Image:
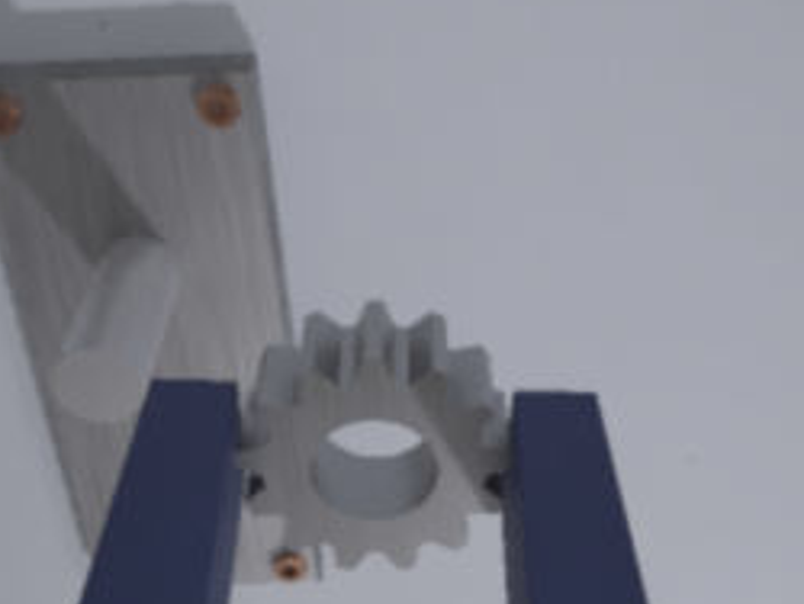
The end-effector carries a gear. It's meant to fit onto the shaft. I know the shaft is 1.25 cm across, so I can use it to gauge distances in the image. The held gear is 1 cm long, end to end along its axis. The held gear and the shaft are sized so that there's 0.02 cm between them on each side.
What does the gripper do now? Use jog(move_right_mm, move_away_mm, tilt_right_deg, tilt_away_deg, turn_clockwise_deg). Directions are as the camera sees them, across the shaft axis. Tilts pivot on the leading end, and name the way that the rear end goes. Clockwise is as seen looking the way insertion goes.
jog(-32.6, 29.3, 0, 0, 0)
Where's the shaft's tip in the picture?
(98, 387)
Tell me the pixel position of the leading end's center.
(376, 410)
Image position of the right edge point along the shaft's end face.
(144, 396)
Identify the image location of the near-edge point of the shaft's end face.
(103, 350)
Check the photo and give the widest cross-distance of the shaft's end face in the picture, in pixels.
94 px
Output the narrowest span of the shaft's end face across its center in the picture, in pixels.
71 px
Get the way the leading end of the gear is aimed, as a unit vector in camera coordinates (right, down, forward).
[-0.04, -0.57, 0.82]
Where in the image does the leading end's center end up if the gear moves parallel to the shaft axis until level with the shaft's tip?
(381, 259)
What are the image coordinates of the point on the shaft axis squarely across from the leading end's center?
(39, 551)
